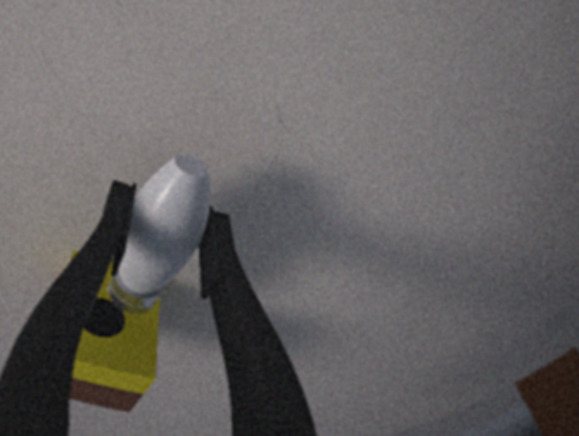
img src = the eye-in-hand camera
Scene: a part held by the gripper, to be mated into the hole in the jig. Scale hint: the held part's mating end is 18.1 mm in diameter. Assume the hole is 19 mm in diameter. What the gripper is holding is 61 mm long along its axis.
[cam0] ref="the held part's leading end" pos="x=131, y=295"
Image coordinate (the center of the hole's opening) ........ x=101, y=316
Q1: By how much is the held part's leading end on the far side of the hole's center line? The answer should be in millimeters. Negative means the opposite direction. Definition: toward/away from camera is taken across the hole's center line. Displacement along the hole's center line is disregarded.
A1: 7.2

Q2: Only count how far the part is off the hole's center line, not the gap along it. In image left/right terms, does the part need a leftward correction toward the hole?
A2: Yes

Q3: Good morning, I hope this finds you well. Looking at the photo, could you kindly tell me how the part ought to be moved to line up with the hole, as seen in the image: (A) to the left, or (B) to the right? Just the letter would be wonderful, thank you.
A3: A

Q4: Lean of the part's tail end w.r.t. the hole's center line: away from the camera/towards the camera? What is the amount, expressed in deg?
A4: 0°

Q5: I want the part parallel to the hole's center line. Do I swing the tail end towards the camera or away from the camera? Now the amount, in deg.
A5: 0°
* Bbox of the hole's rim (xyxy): [76, 297, 125, 337]
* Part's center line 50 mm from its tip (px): x=178, y=194
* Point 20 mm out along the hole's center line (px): x=114, y=285
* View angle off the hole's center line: 37°
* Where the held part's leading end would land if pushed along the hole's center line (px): x=123, y=311
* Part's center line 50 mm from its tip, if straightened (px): x=178, y=194
